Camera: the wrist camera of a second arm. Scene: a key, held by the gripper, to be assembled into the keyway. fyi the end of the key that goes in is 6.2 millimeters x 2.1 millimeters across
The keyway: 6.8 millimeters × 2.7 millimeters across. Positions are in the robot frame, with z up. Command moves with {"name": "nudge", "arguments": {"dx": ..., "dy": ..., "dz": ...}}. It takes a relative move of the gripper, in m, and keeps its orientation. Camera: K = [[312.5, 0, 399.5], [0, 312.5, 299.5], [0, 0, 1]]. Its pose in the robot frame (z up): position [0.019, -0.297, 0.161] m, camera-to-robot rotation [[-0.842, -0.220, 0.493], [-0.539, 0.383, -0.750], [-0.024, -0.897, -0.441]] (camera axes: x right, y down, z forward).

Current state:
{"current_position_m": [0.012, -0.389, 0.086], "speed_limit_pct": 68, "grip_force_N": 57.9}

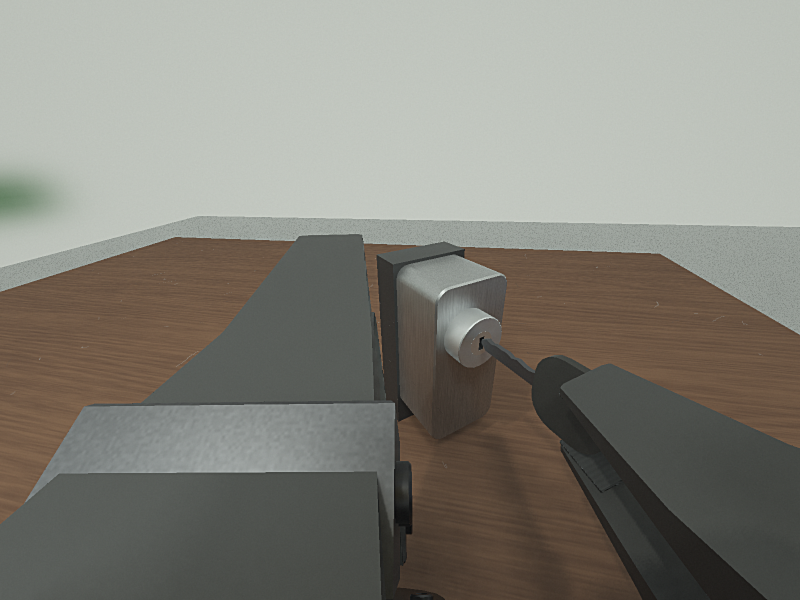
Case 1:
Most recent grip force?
57.9 N
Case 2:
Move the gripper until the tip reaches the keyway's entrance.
{"name": "nudge", "arguments": {"dx": 0.001, "dy": -0.002, "dz": -0.003}}
